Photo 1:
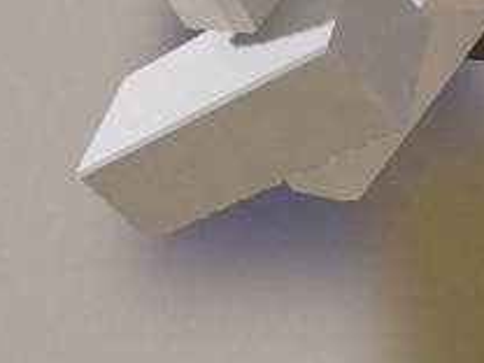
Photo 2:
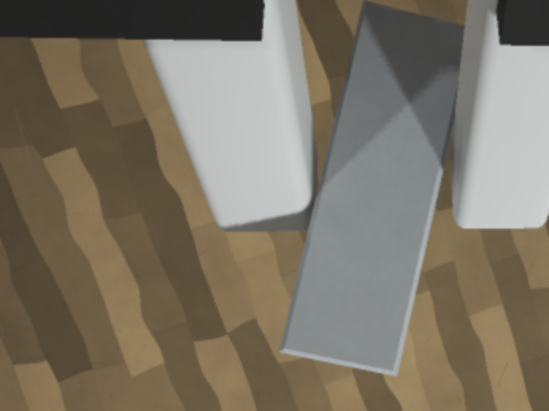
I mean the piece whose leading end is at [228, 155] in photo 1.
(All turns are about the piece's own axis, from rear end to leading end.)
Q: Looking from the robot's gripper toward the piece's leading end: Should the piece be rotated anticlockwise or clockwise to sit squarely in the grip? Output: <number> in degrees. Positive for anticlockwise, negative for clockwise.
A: 13.6
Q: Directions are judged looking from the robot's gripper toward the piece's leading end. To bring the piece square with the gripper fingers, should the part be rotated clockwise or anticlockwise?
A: anticlockwise
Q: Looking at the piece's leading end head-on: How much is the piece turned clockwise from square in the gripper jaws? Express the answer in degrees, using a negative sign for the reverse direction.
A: -13.6
